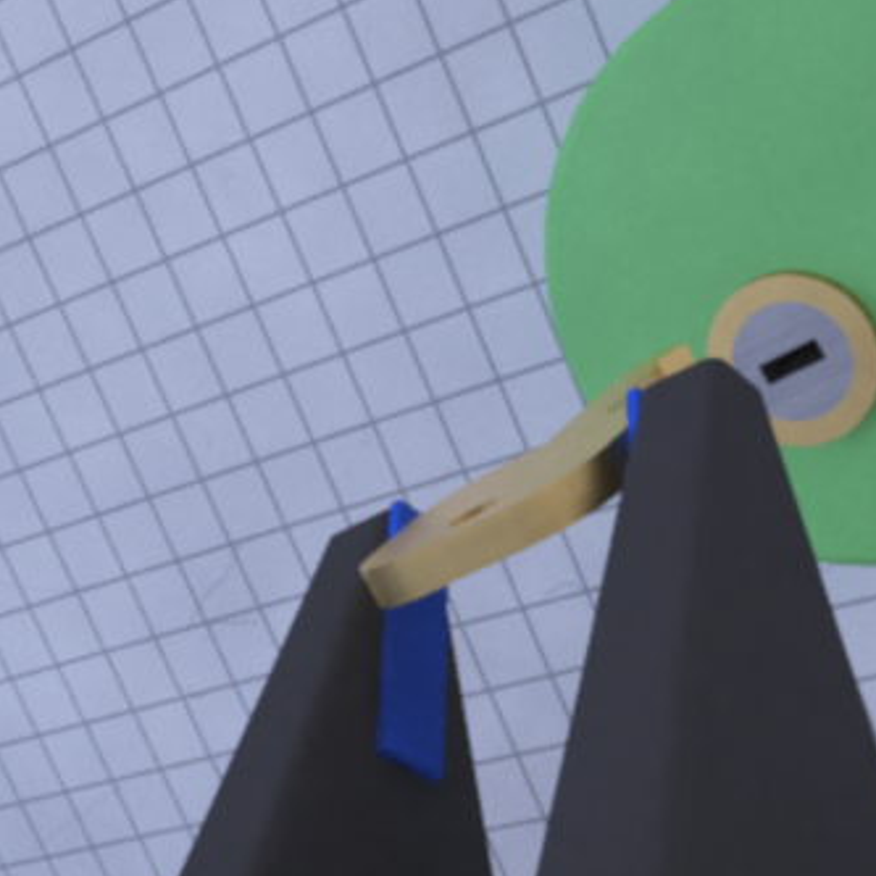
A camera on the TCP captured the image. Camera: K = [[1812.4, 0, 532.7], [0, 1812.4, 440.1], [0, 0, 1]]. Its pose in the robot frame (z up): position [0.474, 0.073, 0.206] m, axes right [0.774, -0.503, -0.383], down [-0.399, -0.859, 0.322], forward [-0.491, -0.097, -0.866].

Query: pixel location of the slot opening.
(791, 362)
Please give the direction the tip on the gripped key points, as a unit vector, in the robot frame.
[-0.04, 0.00, -1.00]
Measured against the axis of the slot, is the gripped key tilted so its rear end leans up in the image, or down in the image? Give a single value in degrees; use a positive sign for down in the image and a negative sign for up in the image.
-1.3
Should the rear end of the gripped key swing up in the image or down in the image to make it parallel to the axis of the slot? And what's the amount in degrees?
down, 1.3°
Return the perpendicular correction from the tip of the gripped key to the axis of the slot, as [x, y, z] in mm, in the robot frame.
[0.9, -8.3, 0.0]
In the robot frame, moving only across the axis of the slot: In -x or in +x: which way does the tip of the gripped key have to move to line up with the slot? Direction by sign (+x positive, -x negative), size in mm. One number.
0.9
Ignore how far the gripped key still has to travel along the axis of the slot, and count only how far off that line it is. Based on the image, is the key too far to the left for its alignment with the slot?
Yes
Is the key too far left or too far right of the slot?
left
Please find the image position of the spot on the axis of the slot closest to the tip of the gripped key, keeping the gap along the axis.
(725, 435)
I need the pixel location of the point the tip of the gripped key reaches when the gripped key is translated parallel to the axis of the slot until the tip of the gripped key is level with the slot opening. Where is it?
(743, 293)
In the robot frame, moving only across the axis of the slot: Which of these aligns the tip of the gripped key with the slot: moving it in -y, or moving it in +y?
-y
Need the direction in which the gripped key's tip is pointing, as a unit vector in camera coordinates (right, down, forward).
[0.35, -0.31, 0.88]
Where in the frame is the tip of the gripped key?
(670, 359)
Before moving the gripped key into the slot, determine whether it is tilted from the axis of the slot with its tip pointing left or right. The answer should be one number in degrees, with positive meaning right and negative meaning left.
-1.8
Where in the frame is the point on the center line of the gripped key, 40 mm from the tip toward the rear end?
(505, 512)
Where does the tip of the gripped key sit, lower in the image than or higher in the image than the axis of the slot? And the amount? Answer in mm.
higher, 6.5 mm
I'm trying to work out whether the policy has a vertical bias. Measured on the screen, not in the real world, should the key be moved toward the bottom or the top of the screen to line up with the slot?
Bottom
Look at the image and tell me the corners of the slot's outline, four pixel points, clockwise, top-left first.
(757, 366), (815, 337), (826, 357), (769, 386)
